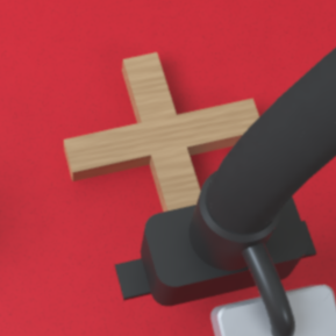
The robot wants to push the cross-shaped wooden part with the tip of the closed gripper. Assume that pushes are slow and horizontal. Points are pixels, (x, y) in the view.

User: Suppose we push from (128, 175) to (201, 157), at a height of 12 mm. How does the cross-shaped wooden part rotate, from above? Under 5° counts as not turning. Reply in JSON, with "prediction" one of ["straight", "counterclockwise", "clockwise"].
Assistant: {"prediction": "counterclockwise"}
